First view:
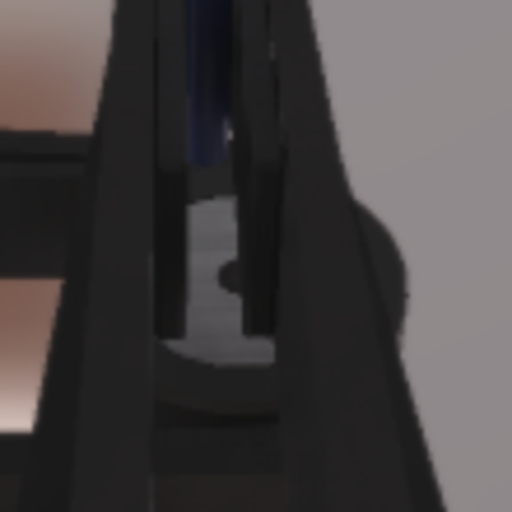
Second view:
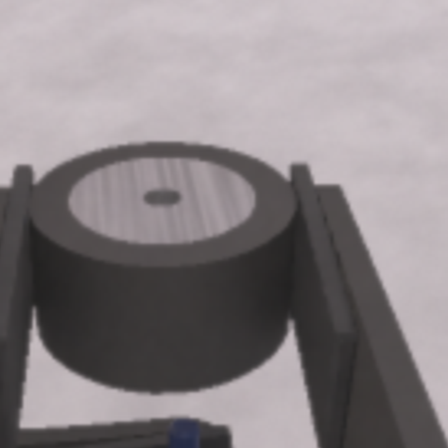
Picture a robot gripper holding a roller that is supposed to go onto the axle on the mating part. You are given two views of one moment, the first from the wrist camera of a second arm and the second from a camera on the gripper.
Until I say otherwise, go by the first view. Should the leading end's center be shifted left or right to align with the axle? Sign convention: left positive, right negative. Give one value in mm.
3.5
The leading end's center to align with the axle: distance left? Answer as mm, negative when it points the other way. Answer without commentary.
3.5
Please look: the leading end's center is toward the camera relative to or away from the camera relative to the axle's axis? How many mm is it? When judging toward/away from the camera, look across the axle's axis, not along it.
toward, 2.3 mm
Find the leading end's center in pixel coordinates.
x=241, y=276
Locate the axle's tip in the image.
x=205, y=154
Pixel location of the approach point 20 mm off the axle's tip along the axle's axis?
x=201, y=302
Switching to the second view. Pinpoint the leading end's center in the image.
x=163, y=322
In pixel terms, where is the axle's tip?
x=184, y=424
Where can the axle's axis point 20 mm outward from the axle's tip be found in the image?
x=188, y=288
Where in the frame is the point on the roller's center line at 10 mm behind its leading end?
x=162, y=248
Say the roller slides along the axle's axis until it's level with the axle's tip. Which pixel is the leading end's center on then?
x=161, y=408
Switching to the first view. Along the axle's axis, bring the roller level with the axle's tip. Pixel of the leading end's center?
x=246, y=175
